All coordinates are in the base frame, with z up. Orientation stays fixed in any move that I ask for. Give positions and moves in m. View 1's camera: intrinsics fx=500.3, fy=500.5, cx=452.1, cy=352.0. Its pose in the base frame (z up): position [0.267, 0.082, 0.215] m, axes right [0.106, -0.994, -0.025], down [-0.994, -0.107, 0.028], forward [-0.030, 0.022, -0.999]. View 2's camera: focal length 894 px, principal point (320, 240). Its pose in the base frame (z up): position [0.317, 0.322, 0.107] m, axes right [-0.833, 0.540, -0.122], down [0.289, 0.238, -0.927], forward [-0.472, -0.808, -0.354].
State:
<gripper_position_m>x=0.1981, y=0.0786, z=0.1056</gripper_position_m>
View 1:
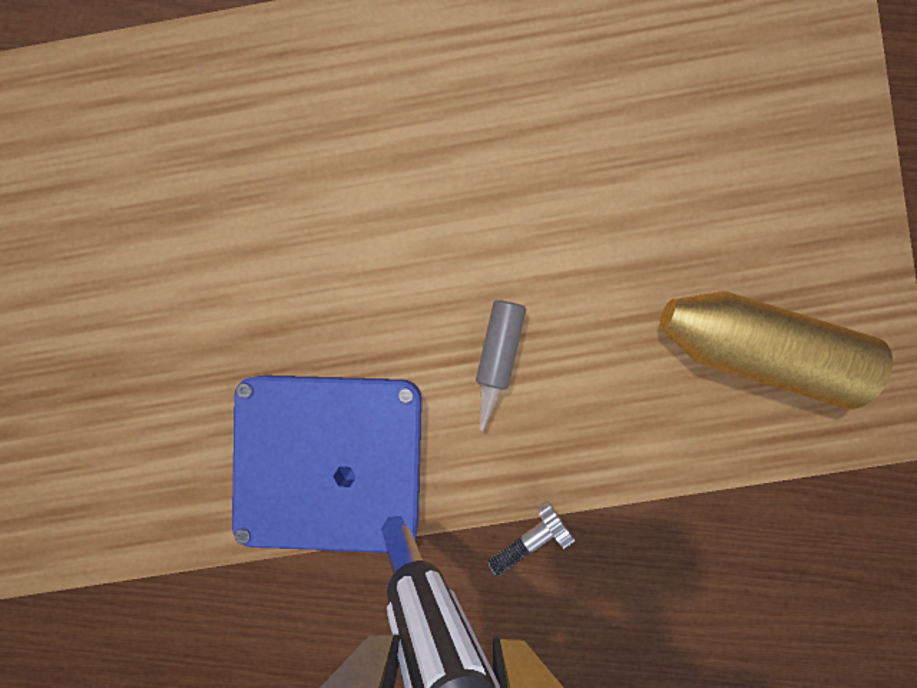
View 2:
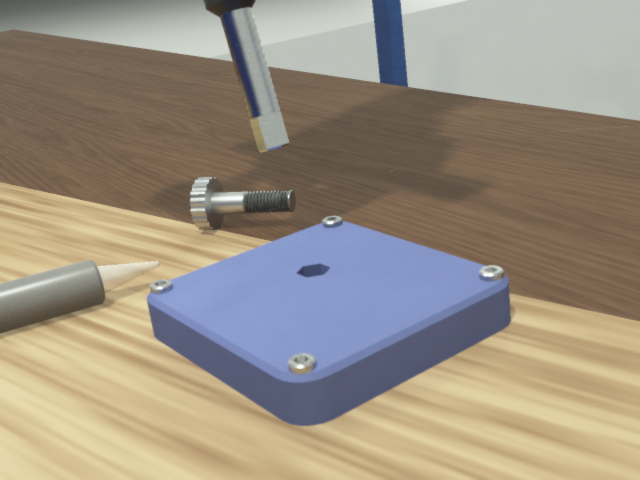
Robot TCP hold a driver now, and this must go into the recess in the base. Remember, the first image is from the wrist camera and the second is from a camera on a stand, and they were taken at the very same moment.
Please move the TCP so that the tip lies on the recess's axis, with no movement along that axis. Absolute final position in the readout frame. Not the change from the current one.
x=0.2050, y=0.1040, z=0.1056
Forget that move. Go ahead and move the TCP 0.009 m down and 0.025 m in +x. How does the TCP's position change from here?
x=0.0250, y=0.0000, z=-0.0090
